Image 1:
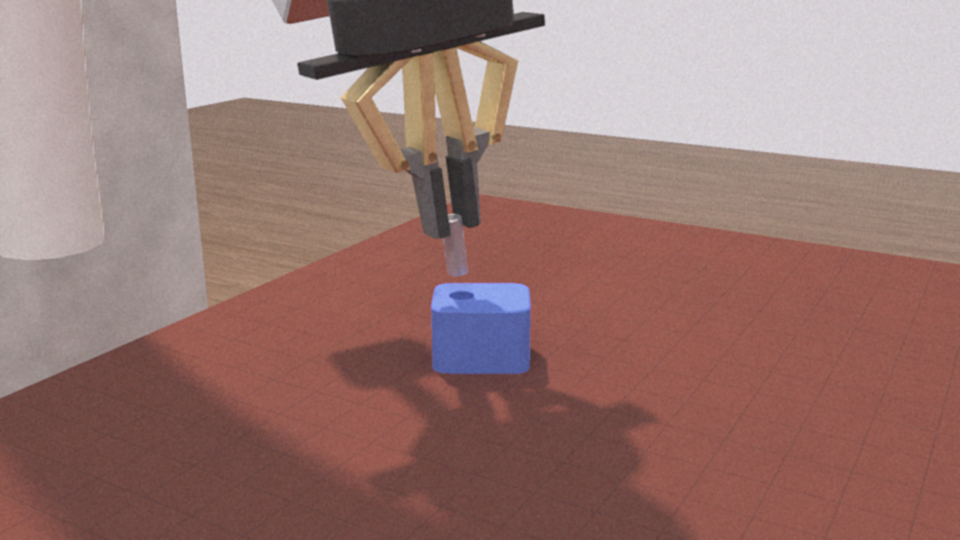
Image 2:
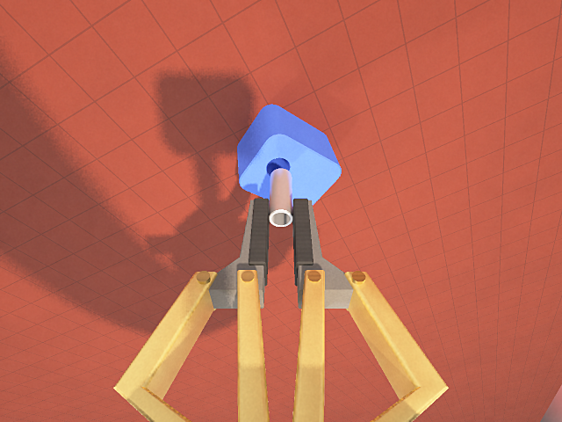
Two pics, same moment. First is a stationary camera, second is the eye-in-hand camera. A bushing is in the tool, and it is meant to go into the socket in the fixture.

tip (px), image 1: (457, 271)
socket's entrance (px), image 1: (461, 295)
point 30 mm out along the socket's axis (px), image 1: (461, 239)
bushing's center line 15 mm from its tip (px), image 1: (454, 244)
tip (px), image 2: (281, 177)
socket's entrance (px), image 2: (278, 168)
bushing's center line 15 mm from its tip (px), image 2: (281, 196)
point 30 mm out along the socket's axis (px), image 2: (286, 206)
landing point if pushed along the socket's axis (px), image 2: (278, 163)
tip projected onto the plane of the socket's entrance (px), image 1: (458, 293)

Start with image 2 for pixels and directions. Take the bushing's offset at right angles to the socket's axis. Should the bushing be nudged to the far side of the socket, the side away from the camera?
Yes

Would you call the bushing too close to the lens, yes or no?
Yes

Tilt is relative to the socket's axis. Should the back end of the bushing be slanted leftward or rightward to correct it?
It should be slanted rightward.

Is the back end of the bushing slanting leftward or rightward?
It slants leftward.
